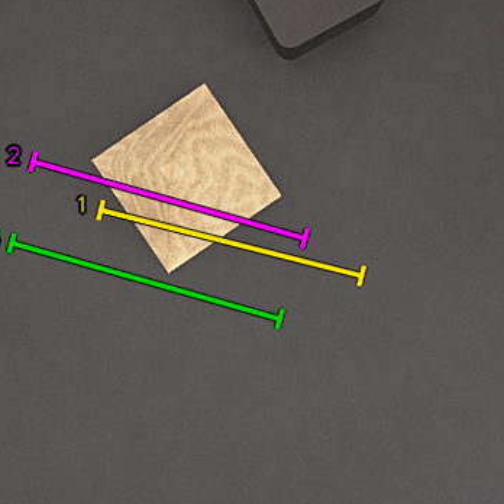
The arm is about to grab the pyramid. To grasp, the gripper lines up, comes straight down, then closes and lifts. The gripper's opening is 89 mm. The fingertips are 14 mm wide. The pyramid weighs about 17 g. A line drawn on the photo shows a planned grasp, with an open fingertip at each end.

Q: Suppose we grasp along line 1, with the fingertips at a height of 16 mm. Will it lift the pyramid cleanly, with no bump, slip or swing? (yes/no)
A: no
